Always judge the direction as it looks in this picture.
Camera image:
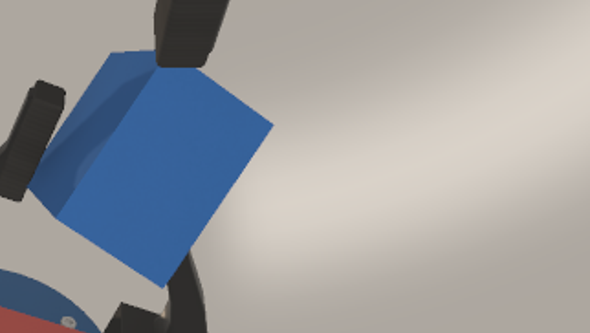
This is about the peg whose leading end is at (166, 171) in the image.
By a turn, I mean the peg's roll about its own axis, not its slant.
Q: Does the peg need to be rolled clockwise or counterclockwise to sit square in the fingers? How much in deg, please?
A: counterclockwise, 15°
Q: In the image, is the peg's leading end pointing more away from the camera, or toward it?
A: toward
